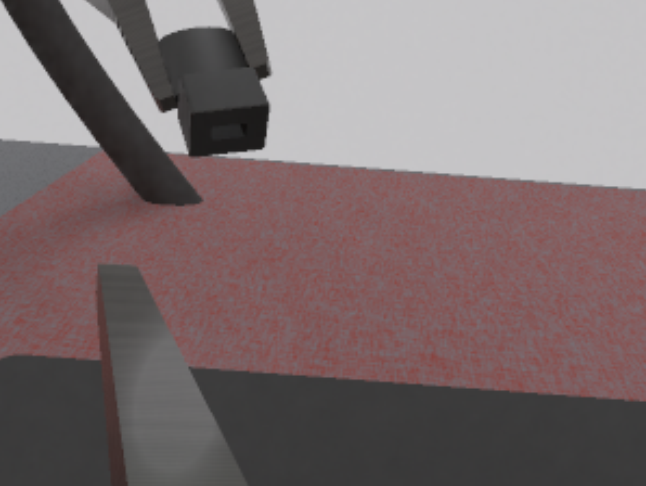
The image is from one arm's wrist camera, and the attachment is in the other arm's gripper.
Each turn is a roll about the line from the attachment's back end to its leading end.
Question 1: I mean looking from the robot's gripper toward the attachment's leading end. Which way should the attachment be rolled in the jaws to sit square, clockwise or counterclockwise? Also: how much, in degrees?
15.8° clockwise
